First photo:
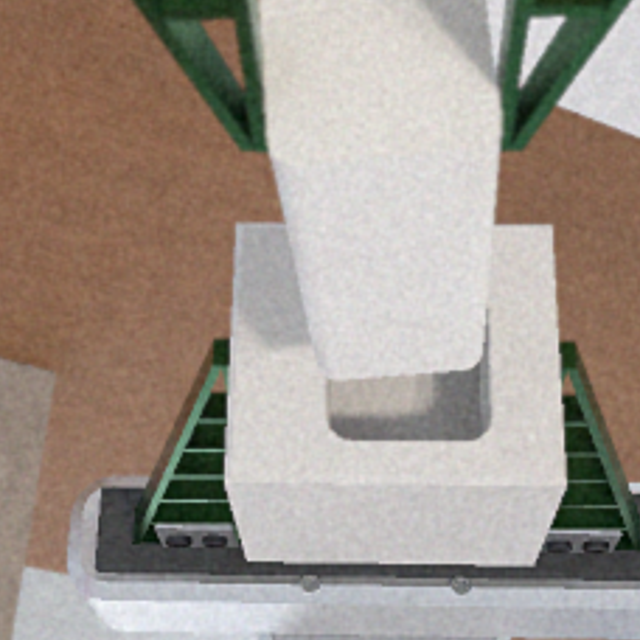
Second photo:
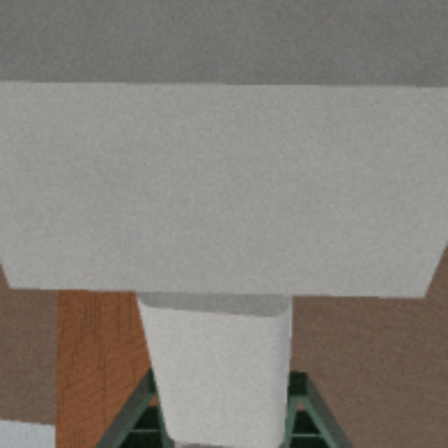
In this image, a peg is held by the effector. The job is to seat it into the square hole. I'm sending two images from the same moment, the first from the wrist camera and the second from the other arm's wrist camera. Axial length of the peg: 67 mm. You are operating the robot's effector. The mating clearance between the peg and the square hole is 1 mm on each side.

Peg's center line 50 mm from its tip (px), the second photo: (226, 359)
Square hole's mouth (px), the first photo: (408, 362)
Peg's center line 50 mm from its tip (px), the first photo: (382, 133)
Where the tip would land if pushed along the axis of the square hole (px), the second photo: (220, 162)
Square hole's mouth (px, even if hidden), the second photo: (200, 161)
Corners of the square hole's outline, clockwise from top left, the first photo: (328, 288), (486, 289), (491, 440), (326, 439)
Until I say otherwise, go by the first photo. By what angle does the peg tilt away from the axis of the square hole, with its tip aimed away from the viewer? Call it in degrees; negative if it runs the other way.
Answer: 2
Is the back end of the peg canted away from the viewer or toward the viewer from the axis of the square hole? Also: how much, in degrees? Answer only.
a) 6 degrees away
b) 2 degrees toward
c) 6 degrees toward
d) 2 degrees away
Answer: b
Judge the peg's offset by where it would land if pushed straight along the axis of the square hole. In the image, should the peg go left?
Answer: No
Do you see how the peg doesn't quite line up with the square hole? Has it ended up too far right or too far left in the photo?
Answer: It's ended up too far left.
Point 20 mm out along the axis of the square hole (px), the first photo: (411, 313)
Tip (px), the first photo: (394, 297)
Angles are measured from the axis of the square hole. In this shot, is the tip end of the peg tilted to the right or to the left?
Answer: It's tilted to the right.
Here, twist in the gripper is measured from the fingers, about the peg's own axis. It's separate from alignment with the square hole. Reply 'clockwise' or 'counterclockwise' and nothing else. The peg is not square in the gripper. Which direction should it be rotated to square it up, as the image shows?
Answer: clockwise
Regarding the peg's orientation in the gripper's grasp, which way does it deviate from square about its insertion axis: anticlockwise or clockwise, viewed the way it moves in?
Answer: Anticlockwise
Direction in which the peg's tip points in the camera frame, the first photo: [0.09, 0.41, 0.91]
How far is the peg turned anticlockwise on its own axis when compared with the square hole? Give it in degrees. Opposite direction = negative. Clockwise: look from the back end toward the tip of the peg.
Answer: 5
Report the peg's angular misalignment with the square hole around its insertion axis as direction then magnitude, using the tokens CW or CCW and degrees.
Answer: CCW 5
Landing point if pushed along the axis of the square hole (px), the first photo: (391, 363)
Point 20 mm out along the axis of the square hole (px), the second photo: (200, 224)
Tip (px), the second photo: (218, 242)
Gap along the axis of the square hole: 26.0 mm
